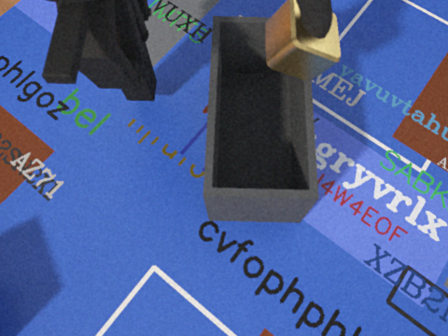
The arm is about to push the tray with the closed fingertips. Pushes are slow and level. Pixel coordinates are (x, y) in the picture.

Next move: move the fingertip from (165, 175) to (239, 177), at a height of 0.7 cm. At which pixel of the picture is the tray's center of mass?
(256, 124)

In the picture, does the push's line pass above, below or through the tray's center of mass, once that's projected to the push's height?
Below it

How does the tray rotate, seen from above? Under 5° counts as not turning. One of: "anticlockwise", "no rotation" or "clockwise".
anticlockwise
